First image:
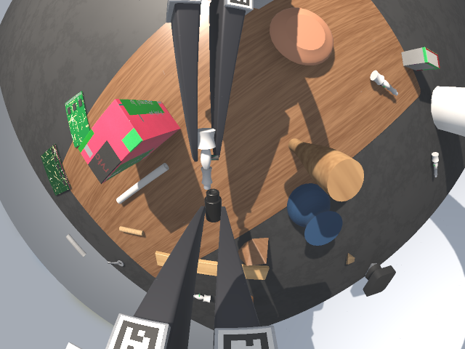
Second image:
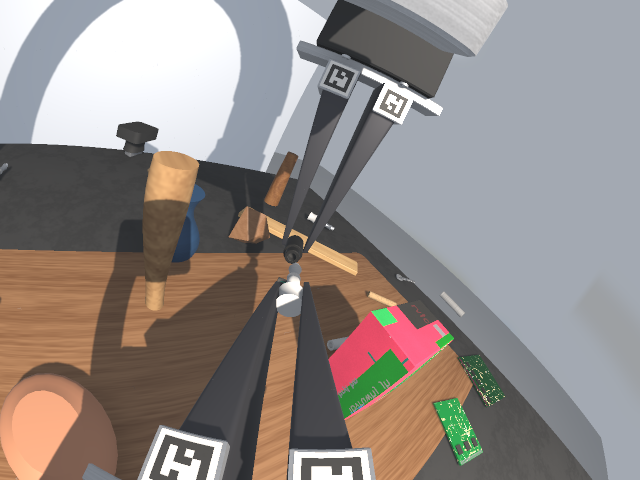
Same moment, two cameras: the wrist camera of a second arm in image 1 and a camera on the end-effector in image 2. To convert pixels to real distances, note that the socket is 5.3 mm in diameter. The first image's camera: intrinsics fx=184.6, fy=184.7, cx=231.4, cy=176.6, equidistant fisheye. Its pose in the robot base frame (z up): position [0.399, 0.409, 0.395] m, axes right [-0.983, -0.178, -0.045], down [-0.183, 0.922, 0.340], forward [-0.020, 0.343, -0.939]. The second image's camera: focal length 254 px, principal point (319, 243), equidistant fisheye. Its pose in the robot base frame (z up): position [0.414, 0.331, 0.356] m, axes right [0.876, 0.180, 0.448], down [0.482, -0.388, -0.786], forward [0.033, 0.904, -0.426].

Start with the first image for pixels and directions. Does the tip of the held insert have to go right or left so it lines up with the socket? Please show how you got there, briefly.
Tip at (207, 188), socket at (212, 191)
Gap along the axis ≈ 0.2 mm
Pushed straight in, it lands at (207, 188)
Its miss has a component of 5.1 px left
Scale that way ≈ 1.37 px/mm
Offset = 5.1 / 1.37 = 3.7 mm
Answer: Right
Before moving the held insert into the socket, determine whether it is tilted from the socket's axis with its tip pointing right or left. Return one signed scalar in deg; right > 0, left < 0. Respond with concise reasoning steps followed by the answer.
Tip at (207, 188)
30 mm back along its center line: (205, 149)
If it were straight, that would be at (205, 149)
The difference has a component of 0.0 px right
At about 1.48 px/mm, that's 0.0 / 1.48 = 0.0 mm
Its rear end leans asin(0.0 / 30) = 0° that way
Answer: 0
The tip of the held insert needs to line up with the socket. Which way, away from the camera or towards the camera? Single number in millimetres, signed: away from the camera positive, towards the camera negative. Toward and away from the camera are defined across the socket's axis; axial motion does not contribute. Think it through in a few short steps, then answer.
The first image: tip at (207, 188), socket at (212, 191)
The second image: tip at (295, 266), socket at (292, 257)
Let g be the gap along the axis, d the offset away from the first image's camera, and s the offset to the right in the first image
s ≈ -3.8 mm
In the first image it looks 2.8 mm out along the axis: 0.85 g + 0.52 d + 0.01 s = 2.8
In the second image it looks 5.0 mm out along the axis: 0.42 g + 0.91 d - 0.06 s = 5.0
Solving: g = 0.2 mm, d = 5.2 mm
Answer: -5.2
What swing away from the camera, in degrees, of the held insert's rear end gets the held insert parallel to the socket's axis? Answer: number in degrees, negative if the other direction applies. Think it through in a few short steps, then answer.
If it were straight, the held insert would be seen about 60° from end-on
It's seen about 60° from end-on
Its rear end leans 60 - 60 = 0°
Answer: 0
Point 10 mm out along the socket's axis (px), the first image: (212, 179)
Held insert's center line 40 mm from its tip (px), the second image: (289, 301)
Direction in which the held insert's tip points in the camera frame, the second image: [-0.01, -0.36, 0.93]
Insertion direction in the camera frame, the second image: [-0.01, -0.36, 0.93]
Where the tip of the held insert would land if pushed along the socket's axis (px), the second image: (295, 266)
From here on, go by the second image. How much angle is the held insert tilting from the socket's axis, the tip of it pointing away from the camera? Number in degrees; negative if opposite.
0
